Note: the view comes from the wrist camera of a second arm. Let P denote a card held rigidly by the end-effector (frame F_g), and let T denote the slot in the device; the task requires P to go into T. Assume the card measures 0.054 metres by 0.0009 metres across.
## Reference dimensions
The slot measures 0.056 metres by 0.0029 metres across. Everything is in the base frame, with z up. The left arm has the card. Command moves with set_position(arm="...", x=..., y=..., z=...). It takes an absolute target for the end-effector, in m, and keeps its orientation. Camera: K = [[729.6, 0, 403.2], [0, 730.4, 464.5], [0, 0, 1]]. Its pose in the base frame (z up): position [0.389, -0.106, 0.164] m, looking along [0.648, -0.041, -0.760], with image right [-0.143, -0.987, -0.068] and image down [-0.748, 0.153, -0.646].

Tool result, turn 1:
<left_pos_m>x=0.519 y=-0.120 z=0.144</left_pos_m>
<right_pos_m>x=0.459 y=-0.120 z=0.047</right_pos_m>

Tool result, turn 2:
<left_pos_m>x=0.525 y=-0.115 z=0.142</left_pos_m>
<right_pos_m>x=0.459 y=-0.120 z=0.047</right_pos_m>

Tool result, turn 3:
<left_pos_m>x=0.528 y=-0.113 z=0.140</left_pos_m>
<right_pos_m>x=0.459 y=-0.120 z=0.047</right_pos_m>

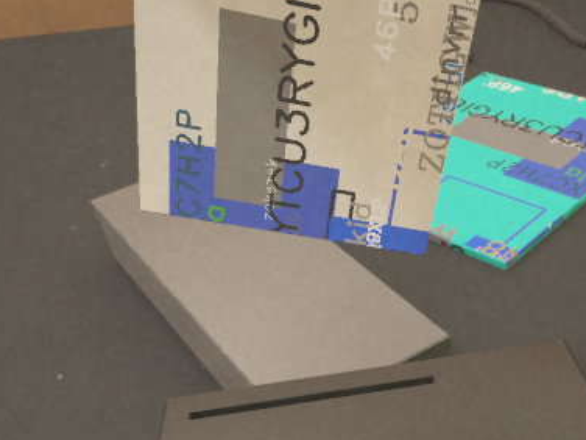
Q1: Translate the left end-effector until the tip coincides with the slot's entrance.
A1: set_position(arm="left", x=0.523, y=-0.111, z=0.101)
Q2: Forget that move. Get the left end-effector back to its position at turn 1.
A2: set_position(arm="left", x=0.519, y=-0.120, z=0.144)
